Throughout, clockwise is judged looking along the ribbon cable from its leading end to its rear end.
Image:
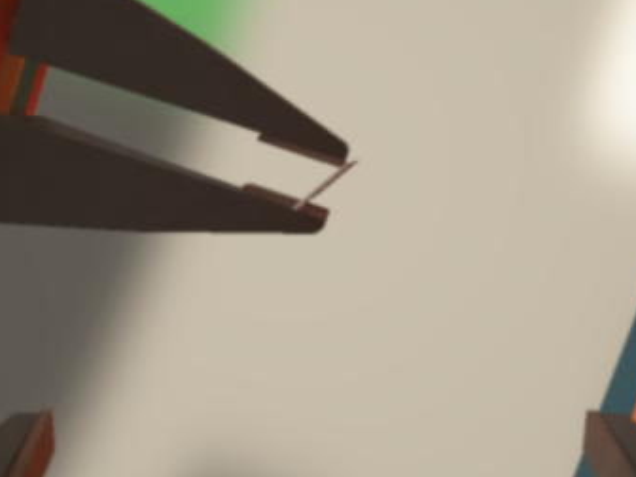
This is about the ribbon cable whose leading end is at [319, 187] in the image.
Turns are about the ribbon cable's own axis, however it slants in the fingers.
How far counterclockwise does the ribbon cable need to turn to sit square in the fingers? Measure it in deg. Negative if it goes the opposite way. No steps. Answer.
32.0

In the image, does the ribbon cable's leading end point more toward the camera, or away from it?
Toward
